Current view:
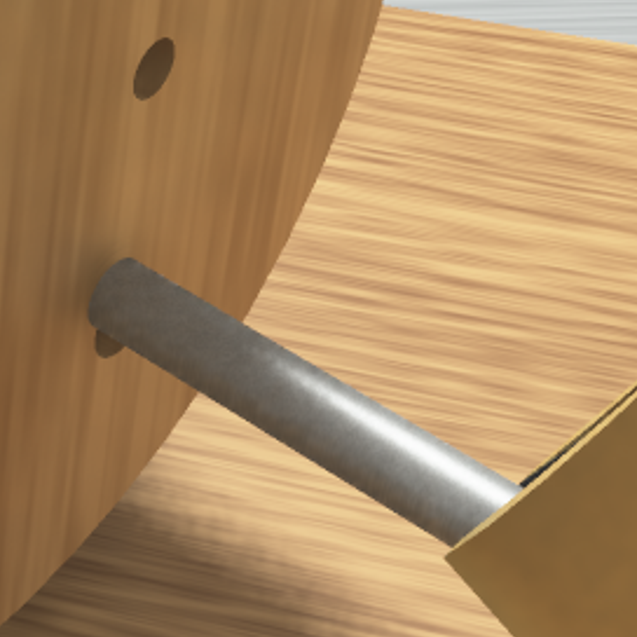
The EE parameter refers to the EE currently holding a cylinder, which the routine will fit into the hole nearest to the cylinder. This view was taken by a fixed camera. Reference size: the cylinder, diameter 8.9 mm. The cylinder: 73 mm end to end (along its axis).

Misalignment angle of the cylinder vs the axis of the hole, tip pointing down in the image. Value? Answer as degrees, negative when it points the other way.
-1
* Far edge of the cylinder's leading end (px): (129, 301)
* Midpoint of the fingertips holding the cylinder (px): (540, 581)
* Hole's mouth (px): (122, 317)
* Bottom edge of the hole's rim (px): (100, 357)
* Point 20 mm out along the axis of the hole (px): (266, 400)
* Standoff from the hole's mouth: 1.3 mm
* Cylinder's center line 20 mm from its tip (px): (257, 379)
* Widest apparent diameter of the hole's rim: 90 px
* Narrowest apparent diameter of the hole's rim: 38 px

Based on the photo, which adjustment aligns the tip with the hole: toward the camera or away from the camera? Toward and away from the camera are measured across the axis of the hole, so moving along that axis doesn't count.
Away

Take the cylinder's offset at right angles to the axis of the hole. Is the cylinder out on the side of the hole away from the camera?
No
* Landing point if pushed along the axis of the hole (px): (104, 287)
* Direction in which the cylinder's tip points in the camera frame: [-0.70, -0.42, 0.59]
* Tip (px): (113, 292)
